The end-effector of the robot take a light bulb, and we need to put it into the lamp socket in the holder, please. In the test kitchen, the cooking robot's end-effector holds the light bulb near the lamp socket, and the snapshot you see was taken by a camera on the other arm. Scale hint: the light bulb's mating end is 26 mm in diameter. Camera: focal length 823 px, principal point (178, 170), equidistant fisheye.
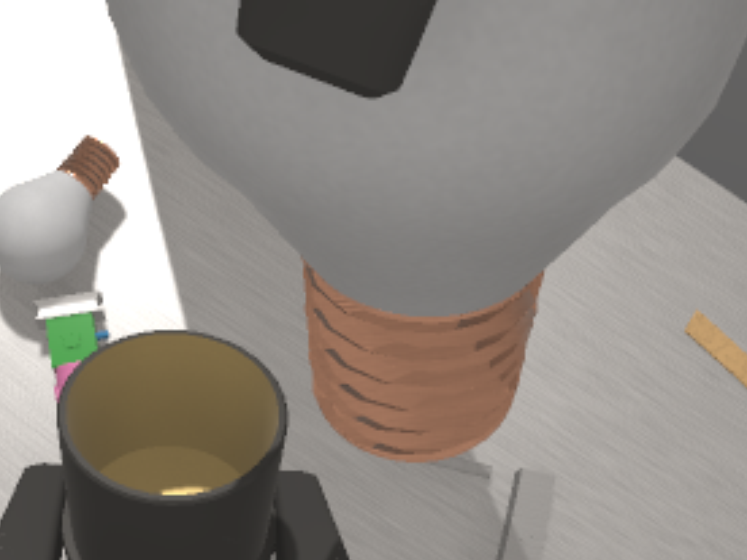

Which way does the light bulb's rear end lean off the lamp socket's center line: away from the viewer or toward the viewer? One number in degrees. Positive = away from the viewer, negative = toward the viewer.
-6
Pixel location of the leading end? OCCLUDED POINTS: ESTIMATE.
(414, 379)
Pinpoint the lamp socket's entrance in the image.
(172, 407)
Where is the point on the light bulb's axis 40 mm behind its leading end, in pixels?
(429, 103)
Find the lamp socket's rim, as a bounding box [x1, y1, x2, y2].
[65, 333, 278, 494]
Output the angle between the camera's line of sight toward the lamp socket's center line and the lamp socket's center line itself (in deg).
40°
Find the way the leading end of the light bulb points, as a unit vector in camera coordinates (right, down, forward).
[0.16, 0.79, 0.60]
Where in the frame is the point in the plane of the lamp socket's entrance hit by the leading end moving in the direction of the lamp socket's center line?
(400, 424)
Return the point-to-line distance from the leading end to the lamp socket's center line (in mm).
29.6 mm
